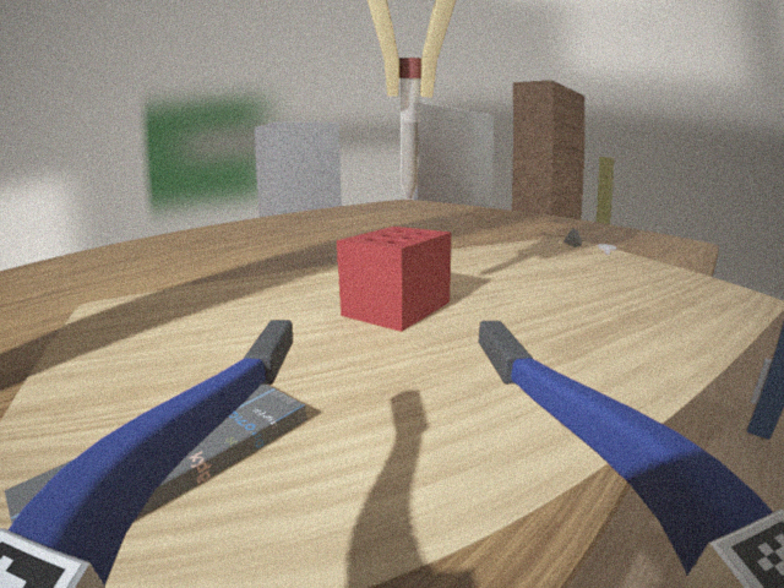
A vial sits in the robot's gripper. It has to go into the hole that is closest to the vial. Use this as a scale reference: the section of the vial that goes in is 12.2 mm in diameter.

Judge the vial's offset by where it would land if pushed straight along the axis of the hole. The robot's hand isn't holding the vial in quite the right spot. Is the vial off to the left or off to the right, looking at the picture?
It's off to the left.
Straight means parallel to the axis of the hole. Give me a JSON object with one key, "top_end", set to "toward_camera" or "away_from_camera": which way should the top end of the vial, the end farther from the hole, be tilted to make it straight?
{"top_end": "away_from_camera"}
